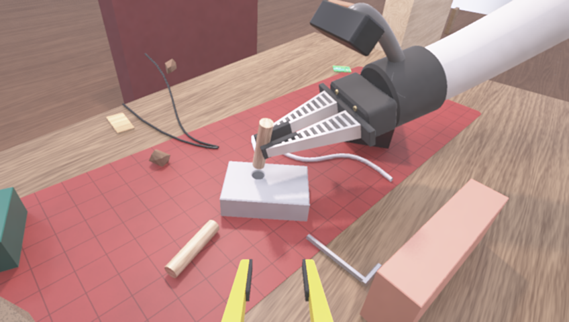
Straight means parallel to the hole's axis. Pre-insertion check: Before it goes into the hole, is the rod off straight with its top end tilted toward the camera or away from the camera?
Its top end is tilted 11° toward the camera.
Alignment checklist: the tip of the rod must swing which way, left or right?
right
